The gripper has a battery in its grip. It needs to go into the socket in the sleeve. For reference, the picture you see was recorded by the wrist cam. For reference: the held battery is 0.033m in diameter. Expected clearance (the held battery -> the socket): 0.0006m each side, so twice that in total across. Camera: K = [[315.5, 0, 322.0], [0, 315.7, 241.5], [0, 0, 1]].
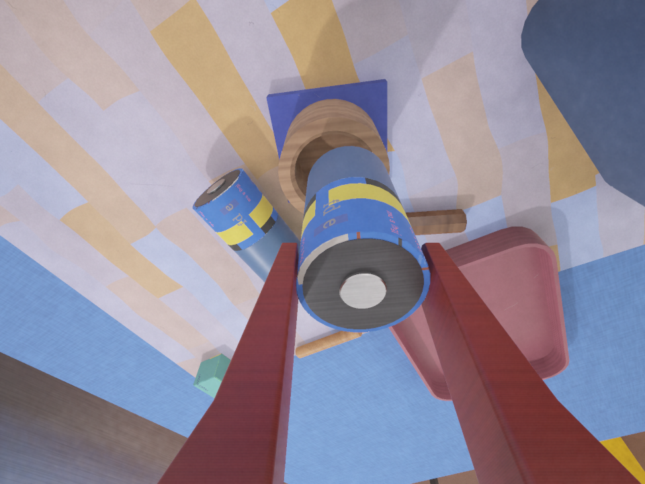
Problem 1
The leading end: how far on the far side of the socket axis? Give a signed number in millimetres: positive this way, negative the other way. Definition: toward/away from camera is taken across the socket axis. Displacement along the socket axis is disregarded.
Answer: 0.8

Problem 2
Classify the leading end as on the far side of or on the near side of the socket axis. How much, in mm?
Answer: far side, 0.8 mm

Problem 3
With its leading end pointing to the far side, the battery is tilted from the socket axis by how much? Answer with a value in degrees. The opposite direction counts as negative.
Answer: 2.1

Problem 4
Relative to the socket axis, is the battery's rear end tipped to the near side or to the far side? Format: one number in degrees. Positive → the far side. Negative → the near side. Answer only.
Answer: -2.1

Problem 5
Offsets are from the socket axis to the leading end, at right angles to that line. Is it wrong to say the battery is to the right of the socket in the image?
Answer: No

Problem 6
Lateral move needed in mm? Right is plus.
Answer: -5.4 mm
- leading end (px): (347, 186)
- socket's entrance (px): (333, 174)
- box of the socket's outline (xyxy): [294, 135, 373, 209]
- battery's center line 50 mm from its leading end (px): (358, 261)
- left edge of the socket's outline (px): (295, 179)
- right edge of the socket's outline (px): (373, 170)
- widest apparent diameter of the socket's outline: 79 px
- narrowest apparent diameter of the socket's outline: 73 px
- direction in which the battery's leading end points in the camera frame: [0.01, -0.56, 0.83]
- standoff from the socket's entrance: 10.7 mm
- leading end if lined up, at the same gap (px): (334, 185)
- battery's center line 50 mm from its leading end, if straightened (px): (358, 266)
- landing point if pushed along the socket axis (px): (346, 175)
